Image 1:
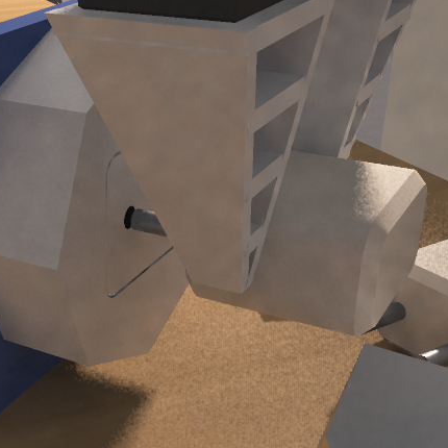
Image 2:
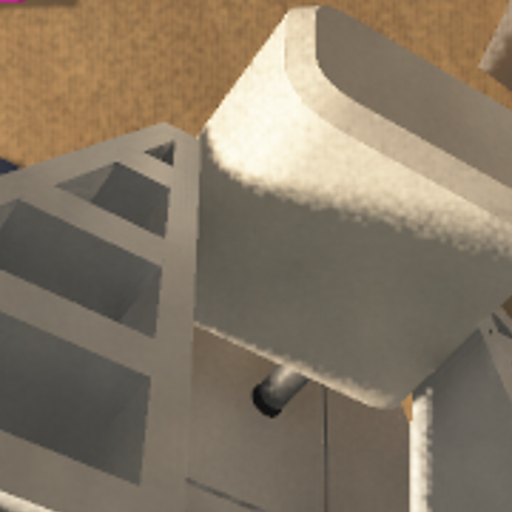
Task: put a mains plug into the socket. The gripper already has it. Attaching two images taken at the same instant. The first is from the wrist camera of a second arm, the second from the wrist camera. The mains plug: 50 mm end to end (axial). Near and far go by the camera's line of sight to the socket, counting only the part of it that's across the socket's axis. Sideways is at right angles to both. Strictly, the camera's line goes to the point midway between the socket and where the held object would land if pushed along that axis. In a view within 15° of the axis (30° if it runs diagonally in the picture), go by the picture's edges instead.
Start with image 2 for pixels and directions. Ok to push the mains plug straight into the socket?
Yes. It's lined up and straight, so guide it straight in.
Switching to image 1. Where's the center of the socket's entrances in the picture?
[151, 202]
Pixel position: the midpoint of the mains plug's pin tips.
[155, 203]
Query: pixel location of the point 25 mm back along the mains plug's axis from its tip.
[268, 226]
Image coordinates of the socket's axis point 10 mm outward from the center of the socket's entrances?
[194, 210]
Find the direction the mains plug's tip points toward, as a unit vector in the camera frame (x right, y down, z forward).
[-0.84, -0.21, 0.50]
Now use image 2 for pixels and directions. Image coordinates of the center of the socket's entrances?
[206, 373]
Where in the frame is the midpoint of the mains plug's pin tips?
[211, 368]
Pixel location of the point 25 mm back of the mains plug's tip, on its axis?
[314, 249]
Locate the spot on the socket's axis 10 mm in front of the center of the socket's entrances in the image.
[245, 328]
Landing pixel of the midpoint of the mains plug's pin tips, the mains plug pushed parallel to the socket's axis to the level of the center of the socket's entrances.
[207, 373]
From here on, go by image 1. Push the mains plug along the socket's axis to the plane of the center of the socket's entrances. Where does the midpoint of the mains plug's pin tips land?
[150, 202]
